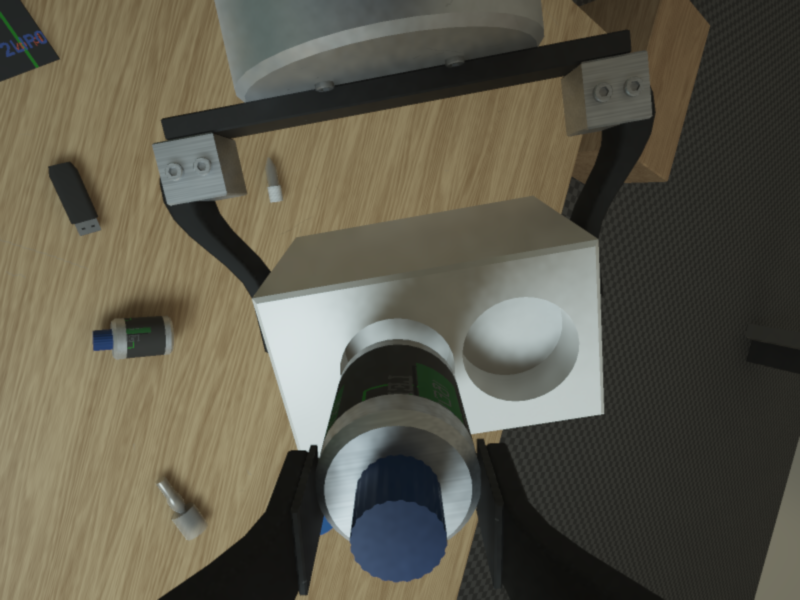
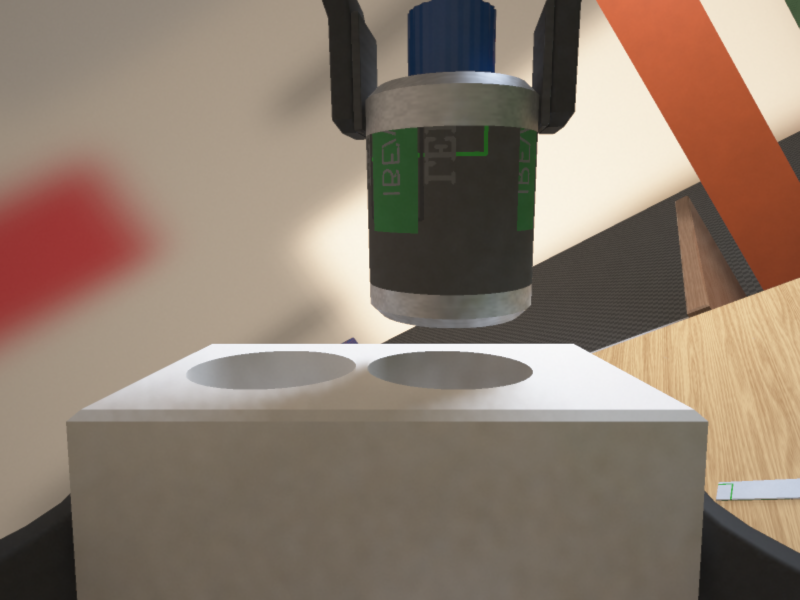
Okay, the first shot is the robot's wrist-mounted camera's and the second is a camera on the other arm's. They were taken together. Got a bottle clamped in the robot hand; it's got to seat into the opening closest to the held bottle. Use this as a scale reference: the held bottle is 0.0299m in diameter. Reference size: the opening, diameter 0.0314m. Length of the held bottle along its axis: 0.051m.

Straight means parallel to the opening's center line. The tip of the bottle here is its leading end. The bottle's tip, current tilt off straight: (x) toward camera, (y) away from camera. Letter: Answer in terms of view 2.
y
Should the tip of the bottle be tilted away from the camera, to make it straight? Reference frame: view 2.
No
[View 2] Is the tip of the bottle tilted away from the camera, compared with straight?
Yes
